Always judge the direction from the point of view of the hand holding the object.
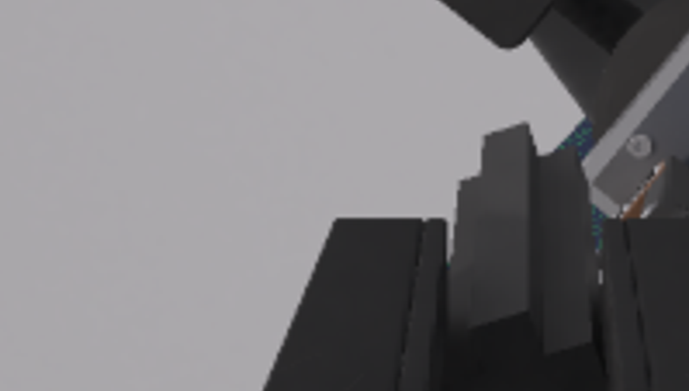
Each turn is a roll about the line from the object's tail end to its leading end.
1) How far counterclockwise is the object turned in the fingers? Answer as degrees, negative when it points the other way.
18
